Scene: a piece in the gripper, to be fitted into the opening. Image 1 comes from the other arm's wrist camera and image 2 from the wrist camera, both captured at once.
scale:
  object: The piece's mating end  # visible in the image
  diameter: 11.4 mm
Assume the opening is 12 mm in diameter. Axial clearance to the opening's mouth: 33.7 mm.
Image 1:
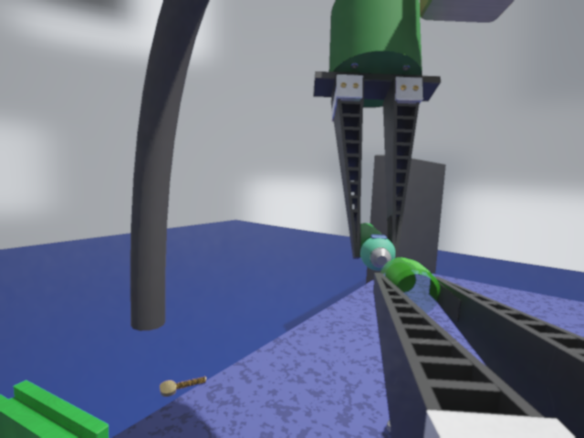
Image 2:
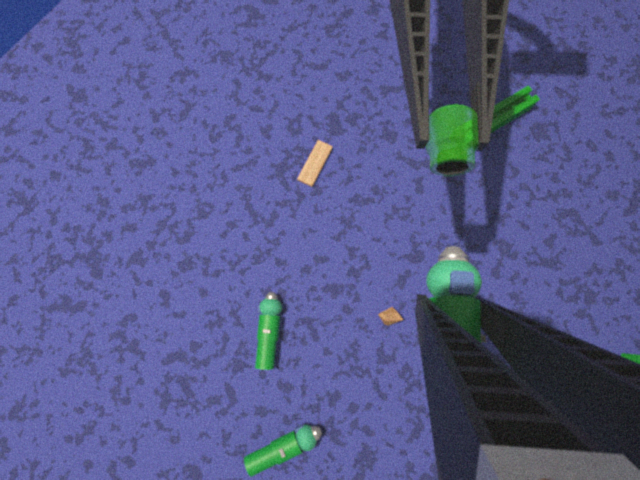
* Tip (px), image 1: (382, 260)
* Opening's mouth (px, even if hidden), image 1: (399, 276)
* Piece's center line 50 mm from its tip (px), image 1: (368, 238)
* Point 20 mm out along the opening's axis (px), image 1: (388, 264)
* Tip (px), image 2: (453, 248)
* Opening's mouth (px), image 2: (452, 168)
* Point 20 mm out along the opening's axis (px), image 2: (453, 214)
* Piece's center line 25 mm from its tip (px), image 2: (453, 312)
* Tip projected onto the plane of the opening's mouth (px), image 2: (451, 170)
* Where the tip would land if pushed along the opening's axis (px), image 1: (398, 279)

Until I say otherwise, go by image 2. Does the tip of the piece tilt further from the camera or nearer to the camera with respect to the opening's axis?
Further

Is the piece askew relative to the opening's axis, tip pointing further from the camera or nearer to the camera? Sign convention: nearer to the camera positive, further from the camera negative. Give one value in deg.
-3

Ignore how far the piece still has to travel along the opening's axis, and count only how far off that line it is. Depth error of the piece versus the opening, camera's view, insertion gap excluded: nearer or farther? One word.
farther

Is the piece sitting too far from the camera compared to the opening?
Yes
